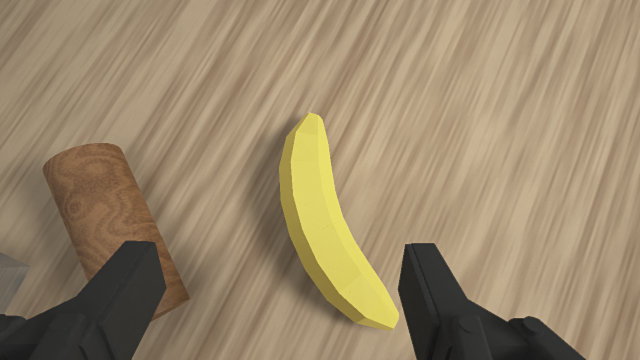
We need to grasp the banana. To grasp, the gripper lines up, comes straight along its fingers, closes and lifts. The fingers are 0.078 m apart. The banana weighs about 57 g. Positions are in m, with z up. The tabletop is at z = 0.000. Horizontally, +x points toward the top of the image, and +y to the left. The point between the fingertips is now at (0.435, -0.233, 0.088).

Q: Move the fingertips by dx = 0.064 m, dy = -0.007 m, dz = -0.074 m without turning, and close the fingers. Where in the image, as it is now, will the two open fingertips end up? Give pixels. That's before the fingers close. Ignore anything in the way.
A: (238, 144) and (375, 145)

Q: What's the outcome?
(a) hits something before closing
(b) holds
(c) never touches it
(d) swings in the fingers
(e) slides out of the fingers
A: b

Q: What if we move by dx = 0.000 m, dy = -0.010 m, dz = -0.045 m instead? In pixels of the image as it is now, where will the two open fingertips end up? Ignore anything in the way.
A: (226, 261) and (399, 263)

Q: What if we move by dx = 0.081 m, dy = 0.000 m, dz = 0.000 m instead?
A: (181, 39) and (391, 43)

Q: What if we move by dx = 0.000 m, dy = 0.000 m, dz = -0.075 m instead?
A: (220, 260) and (366, 261)

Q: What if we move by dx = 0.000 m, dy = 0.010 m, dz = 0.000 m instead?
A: (130, 265) and (370, 266)
